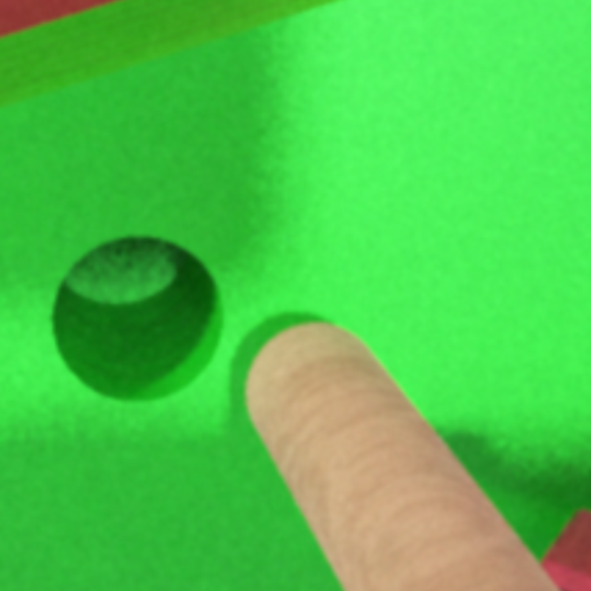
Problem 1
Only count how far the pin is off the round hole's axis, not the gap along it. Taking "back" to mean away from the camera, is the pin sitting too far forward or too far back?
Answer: too far back

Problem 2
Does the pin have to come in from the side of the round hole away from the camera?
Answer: Yes

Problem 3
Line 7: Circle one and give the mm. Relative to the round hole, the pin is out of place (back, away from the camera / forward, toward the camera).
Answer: Back, away from the camera, 6.3 mm

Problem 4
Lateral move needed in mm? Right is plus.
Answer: -10.0 mm

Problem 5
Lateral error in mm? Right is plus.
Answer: 10.0 mm

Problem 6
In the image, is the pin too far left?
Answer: No

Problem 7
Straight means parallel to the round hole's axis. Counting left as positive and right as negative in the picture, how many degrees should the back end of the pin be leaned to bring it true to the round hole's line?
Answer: 4°

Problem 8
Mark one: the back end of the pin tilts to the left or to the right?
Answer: right

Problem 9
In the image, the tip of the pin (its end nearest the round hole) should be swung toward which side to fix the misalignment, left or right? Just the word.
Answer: right
